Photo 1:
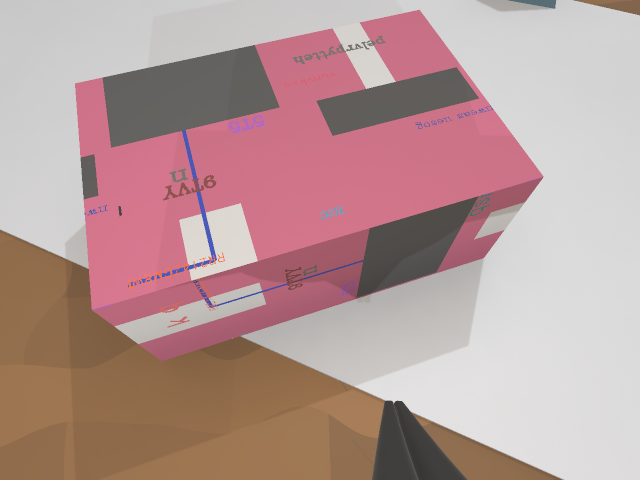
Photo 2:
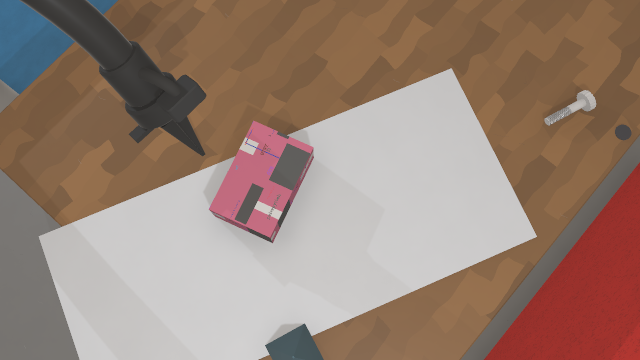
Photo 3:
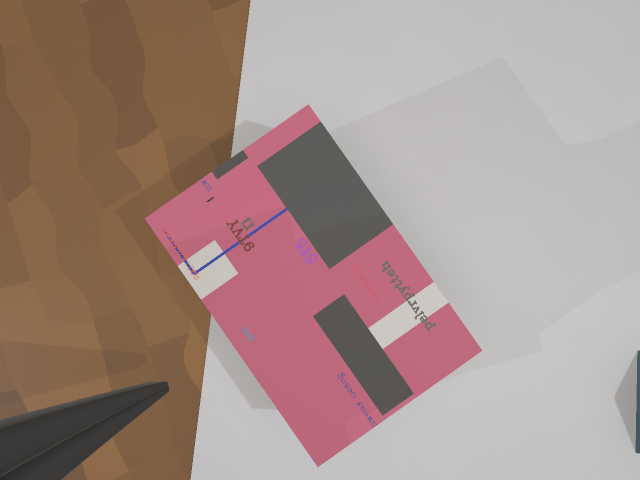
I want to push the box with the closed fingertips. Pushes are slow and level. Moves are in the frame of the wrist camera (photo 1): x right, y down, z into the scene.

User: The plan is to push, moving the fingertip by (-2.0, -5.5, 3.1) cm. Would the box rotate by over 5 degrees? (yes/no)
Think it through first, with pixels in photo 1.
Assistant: The push goes from (392, 426) to (317, 222).
In photo 1, it goes mostly up.
The center of mass is at (296, 177). Projected to the push's height, it's at (295, 170).
The push's line passes through the center of mass.
Pushing up, through the center of mass, slides it with almost no turn.
Answer: no

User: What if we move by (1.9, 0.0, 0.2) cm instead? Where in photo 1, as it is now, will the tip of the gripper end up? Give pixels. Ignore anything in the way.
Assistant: (461, 423)
